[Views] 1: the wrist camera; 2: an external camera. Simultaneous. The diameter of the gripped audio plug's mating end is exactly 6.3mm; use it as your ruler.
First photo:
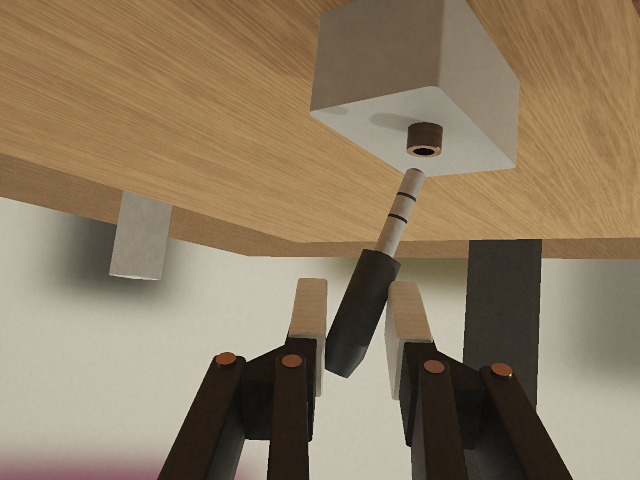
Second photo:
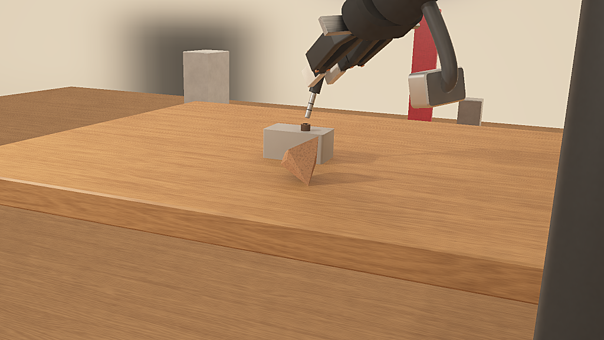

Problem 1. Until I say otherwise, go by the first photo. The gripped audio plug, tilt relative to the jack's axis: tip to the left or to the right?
Right
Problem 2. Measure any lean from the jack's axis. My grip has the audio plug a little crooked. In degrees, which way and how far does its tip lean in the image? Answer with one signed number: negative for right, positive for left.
-17°
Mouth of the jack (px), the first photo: (423, 151)
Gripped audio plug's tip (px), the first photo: (416, 171)
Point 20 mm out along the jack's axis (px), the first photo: (419, 212)
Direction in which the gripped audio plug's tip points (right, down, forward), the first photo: [0.39, -0.91, 0.15]
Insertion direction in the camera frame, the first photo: [0.10, -0.98, 0.16]
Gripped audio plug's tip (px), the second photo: (306, 118)
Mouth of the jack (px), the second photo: (305, 123)
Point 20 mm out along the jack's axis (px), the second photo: (306, 106)
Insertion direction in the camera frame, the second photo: [-0.03, 0.97, 0.26]
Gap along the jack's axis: 0.0066 m
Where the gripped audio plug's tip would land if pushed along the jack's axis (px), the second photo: (306, 123)
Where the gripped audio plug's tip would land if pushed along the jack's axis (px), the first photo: (418, 151)
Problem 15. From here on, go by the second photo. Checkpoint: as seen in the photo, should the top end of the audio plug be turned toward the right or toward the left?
left
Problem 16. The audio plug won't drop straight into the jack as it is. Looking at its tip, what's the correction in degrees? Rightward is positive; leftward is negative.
+14°
